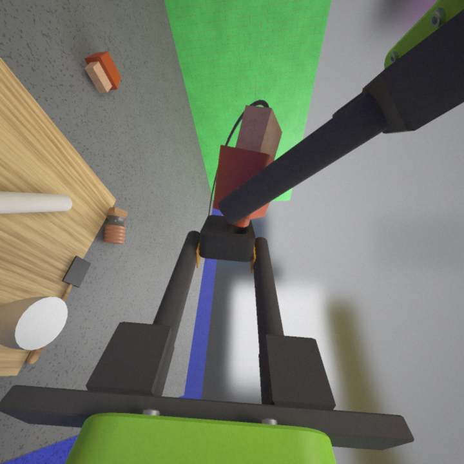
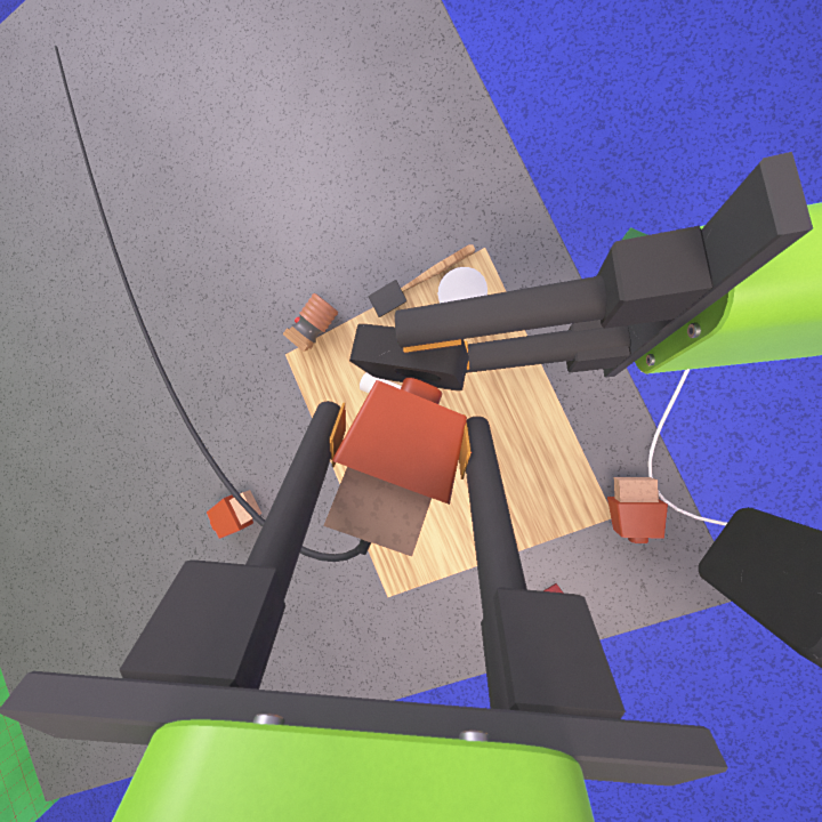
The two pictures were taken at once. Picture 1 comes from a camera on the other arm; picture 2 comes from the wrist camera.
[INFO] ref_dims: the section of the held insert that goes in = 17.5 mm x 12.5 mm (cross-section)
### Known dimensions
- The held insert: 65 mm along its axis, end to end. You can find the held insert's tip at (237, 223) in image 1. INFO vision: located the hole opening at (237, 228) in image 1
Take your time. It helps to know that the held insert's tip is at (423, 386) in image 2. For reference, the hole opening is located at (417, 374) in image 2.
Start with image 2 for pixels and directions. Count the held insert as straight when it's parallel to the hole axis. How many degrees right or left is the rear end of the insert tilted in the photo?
9° left.
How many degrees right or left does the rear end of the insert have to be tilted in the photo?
9° right.
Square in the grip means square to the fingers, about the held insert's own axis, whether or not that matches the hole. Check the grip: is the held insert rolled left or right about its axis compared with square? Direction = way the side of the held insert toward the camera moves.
Right
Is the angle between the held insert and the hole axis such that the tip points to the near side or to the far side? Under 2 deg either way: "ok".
Far side
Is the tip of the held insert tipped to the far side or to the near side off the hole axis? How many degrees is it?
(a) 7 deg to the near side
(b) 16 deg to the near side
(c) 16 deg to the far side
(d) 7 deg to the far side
d
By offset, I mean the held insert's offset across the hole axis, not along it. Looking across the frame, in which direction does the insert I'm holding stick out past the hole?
To the right.
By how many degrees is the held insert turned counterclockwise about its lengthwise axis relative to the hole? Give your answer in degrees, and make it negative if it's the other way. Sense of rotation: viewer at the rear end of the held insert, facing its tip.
-24
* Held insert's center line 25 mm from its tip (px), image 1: (247, 187)
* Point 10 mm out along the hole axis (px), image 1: (238, 214)
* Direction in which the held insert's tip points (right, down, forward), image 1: [-0.25, 0.94, 0.23]
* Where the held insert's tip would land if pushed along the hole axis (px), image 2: (425, 376)
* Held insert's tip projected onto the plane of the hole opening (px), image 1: (237, 230)
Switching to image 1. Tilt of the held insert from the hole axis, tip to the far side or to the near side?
Near side
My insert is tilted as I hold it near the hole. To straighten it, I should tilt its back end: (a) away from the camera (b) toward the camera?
b
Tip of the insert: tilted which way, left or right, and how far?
9° to the left
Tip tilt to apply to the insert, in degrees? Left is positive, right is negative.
-9°
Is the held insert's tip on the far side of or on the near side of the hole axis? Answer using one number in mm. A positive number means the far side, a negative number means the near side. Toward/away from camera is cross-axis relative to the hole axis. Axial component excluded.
-3.5
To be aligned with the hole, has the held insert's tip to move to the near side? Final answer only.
No
